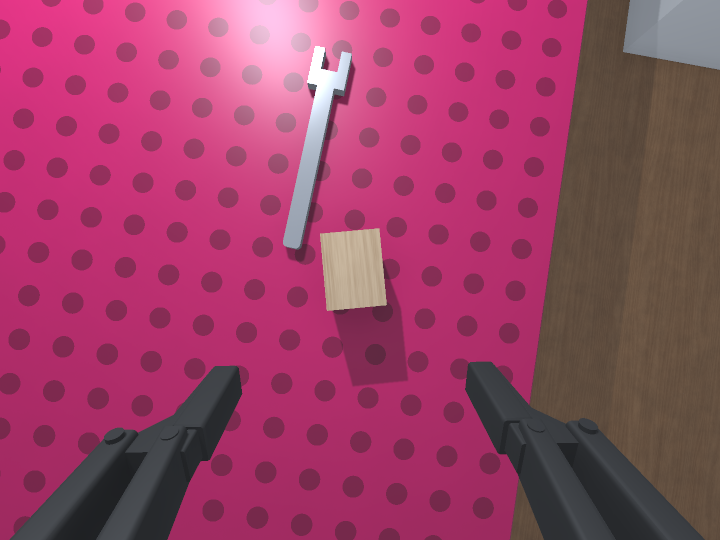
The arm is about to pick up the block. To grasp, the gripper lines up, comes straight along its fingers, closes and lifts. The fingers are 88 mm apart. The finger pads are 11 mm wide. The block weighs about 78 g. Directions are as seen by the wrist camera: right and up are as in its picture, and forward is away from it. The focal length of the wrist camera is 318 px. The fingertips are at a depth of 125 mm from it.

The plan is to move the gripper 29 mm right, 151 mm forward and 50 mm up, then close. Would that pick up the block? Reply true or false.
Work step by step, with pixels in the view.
Open fingertips: (340, 261) and (441, 260)
Their height above the table: 15 mm
Way in: a finger hits the block at (336, 283).
Answer: false

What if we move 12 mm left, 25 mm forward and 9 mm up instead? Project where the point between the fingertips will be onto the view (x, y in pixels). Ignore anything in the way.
(329, 341)

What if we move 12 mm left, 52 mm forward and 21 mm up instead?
(334, 308)

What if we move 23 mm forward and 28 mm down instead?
(355, 421)

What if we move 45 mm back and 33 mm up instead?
(351, 306)
